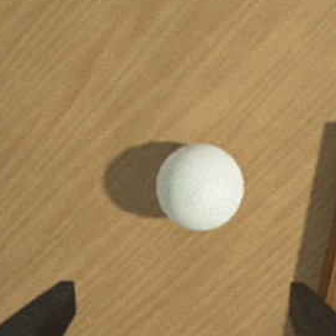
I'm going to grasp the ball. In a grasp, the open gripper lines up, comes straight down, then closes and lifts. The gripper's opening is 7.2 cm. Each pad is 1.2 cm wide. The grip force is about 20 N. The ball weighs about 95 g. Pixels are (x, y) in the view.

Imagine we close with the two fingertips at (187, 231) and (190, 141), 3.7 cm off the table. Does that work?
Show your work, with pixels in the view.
Way in: clear.
The fingers overlap it by 3.0 cm from their tips.
Width at the pads: 6.5 cm
Once gripped, the pads press on it about 10° from head-on.
Weight: about 95 g
Center of mass: (199, 186), 0.9 cm horizontally from the middle of where it's gripped
The pads can hold that.
Answer: Yes.
